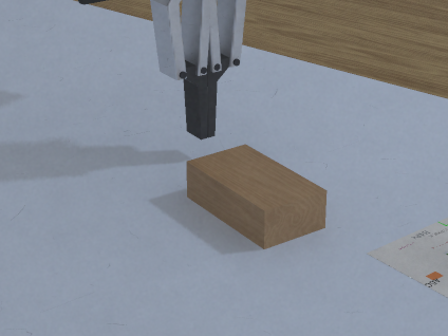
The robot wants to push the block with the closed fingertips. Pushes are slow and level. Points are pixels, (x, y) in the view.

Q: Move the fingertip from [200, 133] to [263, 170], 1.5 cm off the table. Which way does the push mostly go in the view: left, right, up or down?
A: right

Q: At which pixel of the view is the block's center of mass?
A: [254, 193]

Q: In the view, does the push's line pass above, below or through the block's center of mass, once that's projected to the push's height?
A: Above it

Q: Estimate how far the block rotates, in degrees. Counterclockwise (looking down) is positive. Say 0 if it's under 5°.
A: -15
